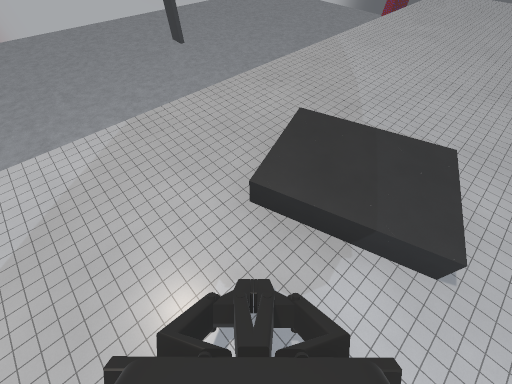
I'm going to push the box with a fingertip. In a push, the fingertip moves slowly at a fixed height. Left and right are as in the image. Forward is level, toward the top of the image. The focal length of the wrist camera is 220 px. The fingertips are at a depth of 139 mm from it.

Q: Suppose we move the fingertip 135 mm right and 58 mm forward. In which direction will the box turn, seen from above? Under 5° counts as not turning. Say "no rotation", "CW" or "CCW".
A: CCW
